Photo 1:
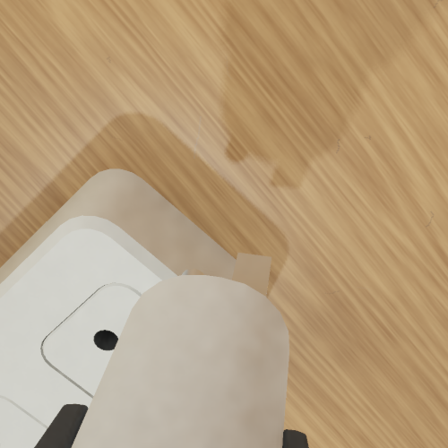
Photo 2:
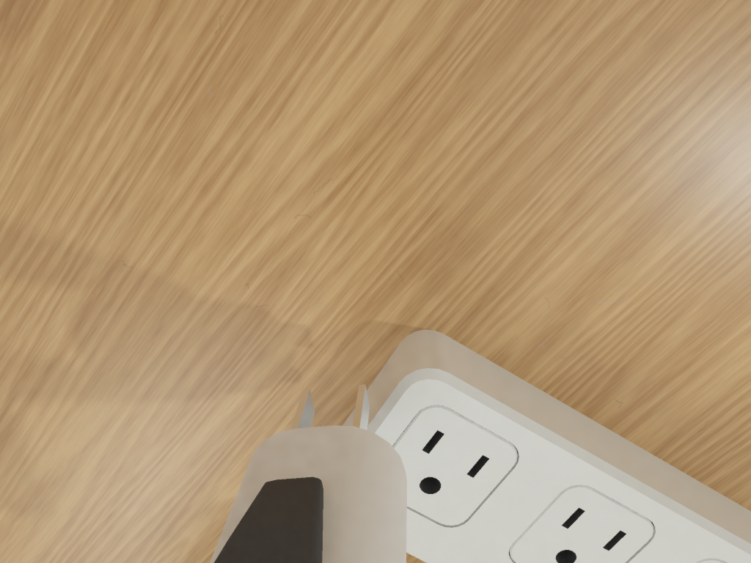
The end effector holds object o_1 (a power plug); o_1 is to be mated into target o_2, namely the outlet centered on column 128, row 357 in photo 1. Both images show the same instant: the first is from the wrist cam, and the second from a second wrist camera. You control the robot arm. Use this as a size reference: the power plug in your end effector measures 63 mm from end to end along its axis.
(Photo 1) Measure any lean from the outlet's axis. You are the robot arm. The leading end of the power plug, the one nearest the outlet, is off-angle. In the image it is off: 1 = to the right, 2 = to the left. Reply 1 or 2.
1

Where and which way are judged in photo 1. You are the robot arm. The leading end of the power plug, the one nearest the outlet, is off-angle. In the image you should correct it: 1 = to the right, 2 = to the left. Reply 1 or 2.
2

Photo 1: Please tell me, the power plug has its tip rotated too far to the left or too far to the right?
Too far to the right.

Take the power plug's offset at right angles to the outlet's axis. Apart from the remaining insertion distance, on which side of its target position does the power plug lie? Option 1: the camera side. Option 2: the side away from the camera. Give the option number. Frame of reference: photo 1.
1

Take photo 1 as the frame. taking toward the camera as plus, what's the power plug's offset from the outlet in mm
+24.7 mm

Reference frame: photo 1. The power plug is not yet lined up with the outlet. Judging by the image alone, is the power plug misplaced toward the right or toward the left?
Toward the right

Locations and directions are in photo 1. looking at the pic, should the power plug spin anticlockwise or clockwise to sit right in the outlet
clockwise

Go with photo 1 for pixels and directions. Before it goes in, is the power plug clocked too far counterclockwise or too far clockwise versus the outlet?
counterclockwise
